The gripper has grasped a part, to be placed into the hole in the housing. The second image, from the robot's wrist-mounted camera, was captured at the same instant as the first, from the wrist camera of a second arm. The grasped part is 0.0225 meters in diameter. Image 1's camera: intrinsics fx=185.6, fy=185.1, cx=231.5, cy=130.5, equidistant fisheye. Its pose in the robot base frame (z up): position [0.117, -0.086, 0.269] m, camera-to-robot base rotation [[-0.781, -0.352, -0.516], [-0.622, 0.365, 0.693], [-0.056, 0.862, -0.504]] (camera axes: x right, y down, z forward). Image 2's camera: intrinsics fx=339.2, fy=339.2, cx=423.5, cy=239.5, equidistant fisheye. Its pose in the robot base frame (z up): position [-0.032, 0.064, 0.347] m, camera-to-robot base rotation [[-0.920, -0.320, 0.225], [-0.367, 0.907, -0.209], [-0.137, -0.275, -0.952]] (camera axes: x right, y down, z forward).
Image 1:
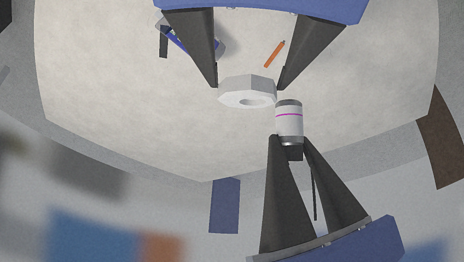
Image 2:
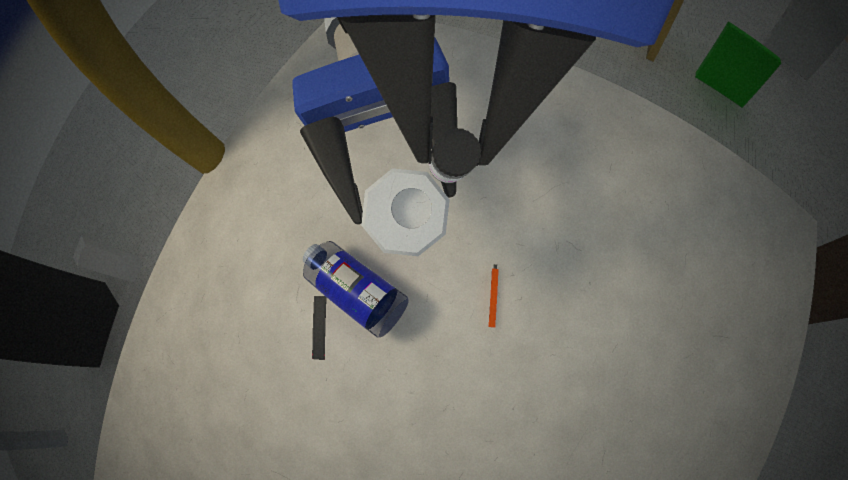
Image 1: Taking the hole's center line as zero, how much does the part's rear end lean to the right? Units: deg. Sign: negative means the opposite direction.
0.6

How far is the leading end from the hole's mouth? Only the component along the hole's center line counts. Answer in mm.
4.0 mm

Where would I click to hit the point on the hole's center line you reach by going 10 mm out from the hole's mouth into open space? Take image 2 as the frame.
(411, 208)

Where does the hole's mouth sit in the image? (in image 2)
(411, 208)

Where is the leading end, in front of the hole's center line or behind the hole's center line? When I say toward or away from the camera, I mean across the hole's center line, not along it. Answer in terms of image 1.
in front

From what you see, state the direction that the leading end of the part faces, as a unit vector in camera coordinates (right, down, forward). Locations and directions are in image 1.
[0.01, -0.99, 0.12]

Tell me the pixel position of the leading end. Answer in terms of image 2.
(447, 164)

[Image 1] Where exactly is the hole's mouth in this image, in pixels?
(252, 102)

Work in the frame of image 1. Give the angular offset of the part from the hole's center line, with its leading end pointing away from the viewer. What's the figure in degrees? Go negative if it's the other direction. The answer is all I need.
0.1

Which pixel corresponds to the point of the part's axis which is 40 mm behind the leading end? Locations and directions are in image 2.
(455, 153)

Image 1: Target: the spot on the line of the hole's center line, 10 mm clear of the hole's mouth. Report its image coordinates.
(252, 112)

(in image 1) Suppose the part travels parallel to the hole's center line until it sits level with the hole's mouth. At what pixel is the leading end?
(288, 97)

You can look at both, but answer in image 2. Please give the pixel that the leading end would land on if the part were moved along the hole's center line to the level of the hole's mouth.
(447, 165)

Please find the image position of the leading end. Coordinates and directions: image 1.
(288, 102)

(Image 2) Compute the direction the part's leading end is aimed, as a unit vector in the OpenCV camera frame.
[-0.02, -0.09, 1.00]

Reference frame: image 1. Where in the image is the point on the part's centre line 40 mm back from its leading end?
(289, 151)

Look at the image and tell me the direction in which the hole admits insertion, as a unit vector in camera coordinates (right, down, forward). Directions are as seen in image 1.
[0.02, -0.99, 0.12]
